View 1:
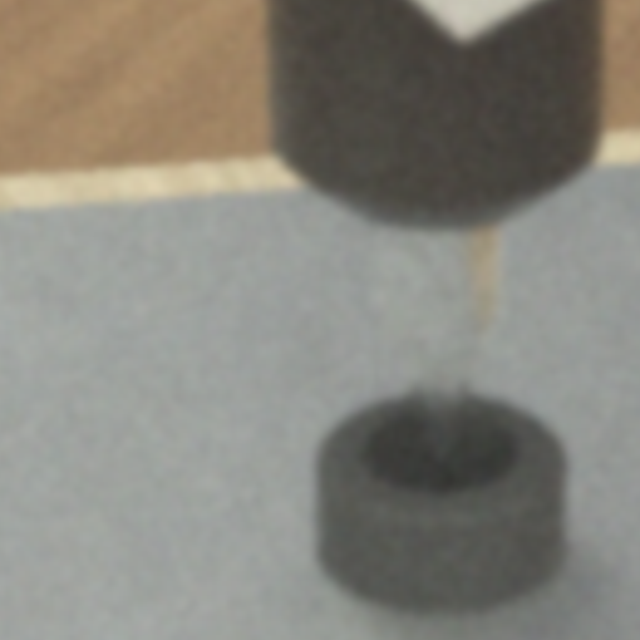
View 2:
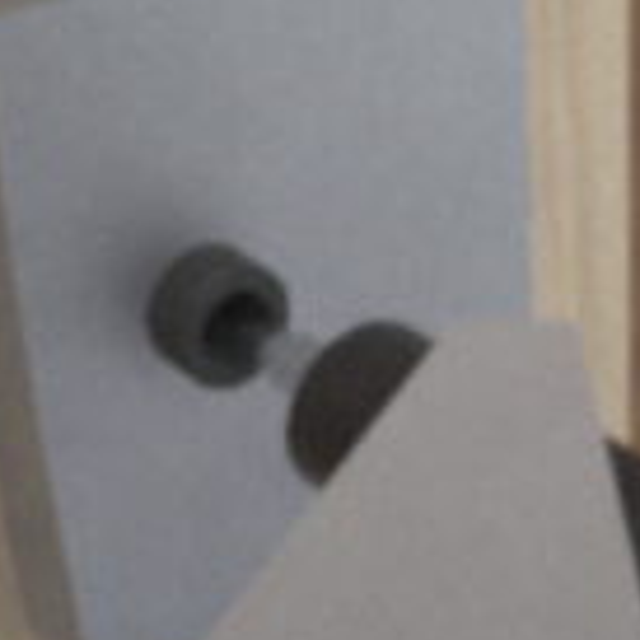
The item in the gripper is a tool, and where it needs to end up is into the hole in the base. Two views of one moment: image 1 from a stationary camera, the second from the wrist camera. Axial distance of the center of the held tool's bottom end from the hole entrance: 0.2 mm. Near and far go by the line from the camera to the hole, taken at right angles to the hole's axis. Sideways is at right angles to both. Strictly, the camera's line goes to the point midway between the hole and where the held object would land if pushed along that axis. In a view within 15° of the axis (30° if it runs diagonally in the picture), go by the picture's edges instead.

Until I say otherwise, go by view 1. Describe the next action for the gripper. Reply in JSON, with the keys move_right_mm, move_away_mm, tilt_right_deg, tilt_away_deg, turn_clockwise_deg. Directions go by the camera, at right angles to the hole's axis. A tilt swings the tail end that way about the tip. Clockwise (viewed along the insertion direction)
{"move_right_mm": 0.0, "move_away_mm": 0.5, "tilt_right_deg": 0, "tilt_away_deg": 0, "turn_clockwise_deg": 0}
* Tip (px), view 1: (441, 454)
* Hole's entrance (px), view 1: (440, 451)
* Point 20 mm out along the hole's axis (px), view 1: (435, 27)
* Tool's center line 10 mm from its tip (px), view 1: (438, 247)
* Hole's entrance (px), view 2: (237, 329)
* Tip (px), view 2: (238, 325)
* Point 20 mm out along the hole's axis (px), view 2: (404, 439)
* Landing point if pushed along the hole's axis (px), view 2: (237, 324)
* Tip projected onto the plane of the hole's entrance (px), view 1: (441, 457)
